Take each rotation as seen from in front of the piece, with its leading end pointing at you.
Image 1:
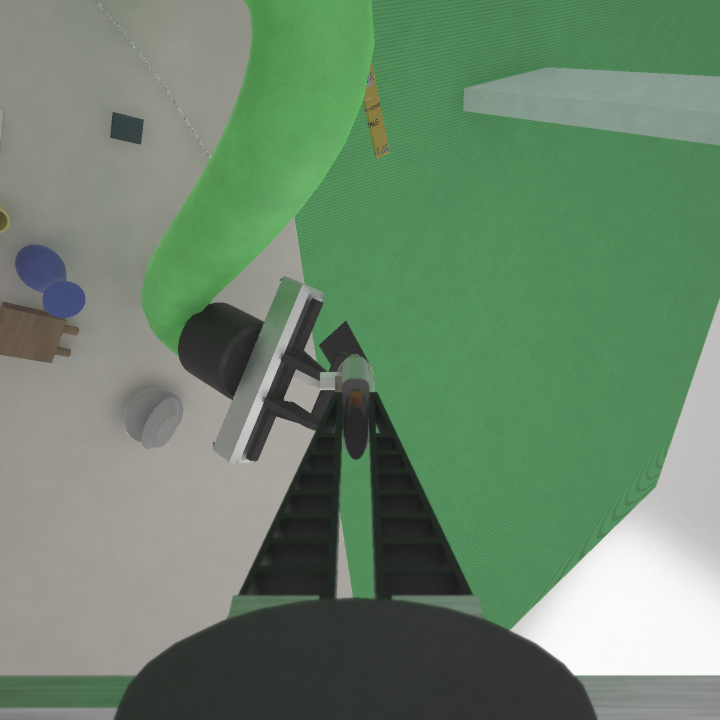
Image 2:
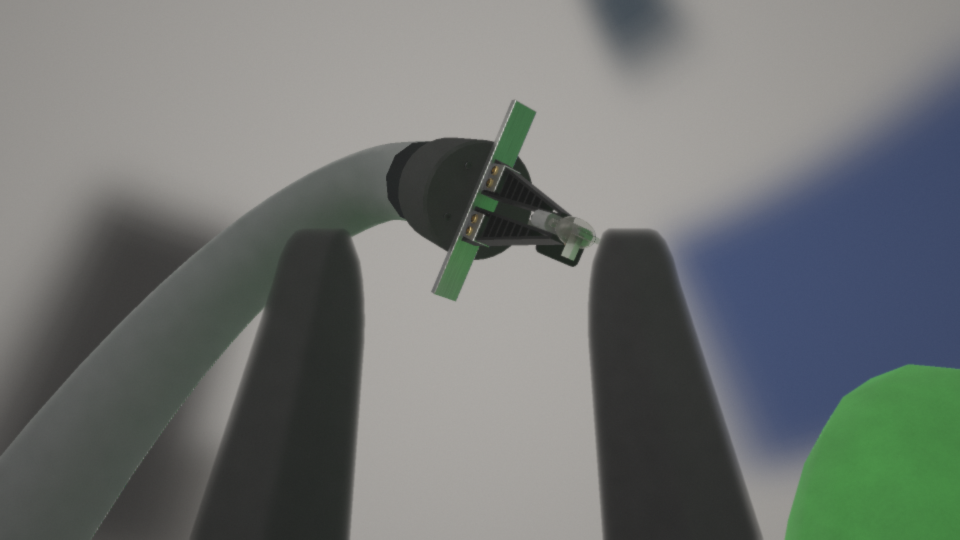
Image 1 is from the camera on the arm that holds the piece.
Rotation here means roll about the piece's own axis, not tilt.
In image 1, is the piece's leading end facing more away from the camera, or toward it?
Away

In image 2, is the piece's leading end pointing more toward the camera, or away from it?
Toward
